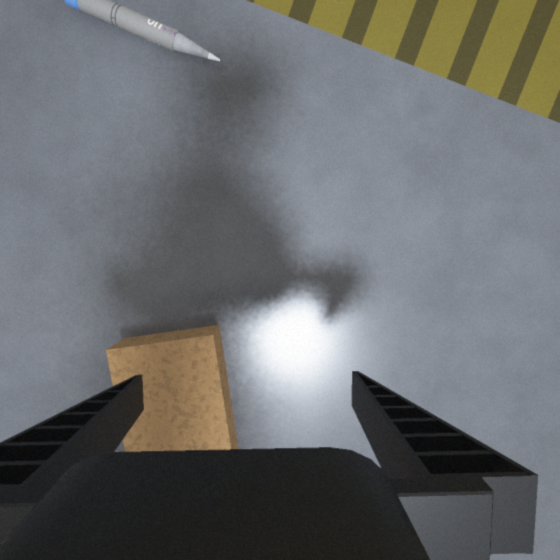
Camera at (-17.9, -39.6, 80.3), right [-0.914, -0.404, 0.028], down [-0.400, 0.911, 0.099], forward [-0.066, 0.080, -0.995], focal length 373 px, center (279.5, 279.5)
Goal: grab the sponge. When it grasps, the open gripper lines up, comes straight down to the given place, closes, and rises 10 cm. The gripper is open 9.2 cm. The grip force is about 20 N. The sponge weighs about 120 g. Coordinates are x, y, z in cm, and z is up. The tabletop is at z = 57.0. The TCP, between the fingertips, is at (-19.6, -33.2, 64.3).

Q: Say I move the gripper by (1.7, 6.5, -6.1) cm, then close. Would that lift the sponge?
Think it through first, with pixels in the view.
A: Open fingertips: (110, 436) and (261, 433)
Their height above the table: 1.2 cm
Way in: clear.
The fingers overlap it by 1.4 cm from their tips.
Width at the pads: 6.2 cm
Once gripped, the pads press on it about 5° from head-on.
Weight: about 120 g
Center of mass: (178, 410), 1.6 cm horizontally from the middle of where it's gripped
The pads can hold that.
Answer: Yes

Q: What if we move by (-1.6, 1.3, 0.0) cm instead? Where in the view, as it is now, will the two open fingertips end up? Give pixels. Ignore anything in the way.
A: (165, 431) and (371, 426)

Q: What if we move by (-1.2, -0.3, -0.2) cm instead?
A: (172, 395) and (377, 391)
